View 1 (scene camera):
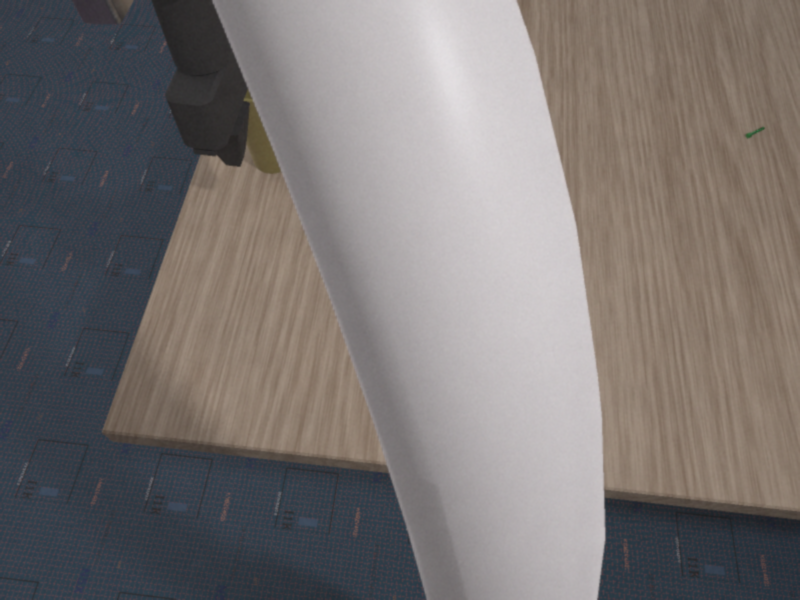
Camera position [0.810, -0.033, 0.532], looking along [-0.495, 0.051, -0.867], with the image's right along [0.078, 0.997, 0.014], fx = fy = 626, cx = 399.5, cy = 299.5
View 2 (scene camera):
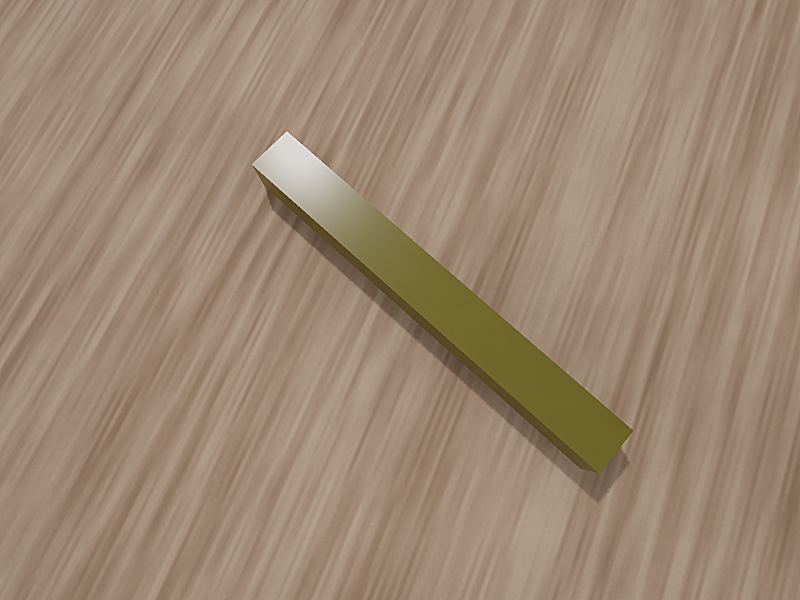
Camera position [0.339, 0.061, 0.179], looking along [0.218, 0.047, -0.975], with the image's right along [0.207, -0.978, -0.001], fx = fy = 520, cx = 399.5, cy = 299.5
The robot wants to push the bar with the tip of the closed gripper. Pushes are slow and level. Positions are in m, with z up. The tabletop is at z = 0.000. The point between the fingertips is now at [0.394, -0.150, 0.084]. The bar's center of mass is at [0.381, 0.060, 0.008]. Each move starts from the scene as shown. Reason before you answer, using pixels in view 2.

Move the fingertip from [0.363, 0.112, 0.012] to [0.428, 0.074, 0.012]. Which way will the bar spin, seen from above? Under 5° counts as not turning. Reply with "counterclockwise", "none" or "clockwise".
Center of mass: [429, 295]
Path: [263, 311] to [416, 157]
Looking along the push, its line passes 0.036 m left of the center of mass.
Pushing on the left turns it clockwise.
Answer: clockwise

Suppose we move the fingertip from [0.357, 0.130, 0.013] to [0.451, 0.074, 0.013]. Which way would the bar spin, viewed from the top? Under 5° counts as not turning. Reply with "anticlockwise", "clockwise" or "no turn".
Center of mass: [429, 295]
Path: [205, 319] to [427, 100]
Looking along the push, its line passes 0.048 m left of the center of mass.
Pushing on the left turns it clockwise.
Answer: clockwise

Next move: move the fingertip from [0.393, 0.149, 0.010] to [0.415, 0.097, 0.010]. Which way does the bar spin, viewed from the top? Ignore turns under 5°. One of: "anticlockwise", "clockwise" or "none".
Center of mass: [429, 295]
Path: [186, 209] to [346, 180]
Looking along the push, its line passes 0.047 m left of the center of mass.
Pushing on the left turns it clockwise.
Answer: clockwise

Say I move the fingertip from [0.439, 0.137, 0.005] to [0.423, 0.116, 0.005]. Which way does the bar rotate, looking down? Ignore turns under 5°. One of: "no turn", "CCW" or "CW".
Center of mass: [429, 295]
Path: [257, 108] to [302, 158]
Looking along the push, its line passes 0.001 m right of the center of mass.
That leaves almost no lever to turn it.
Answer: no turn

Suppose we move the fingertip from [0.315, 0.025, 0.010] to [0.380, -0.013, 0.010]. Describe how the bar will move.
Center of mass: [429, 295]
Path: [499, 522] to [646, 341]
Looking along the push, its line passes 0.063 m right of the center of mass.
Pushing on the right turns it counterclockwise.
Answer: It slides, and turns counterclockwise by about 30° (seen from above).
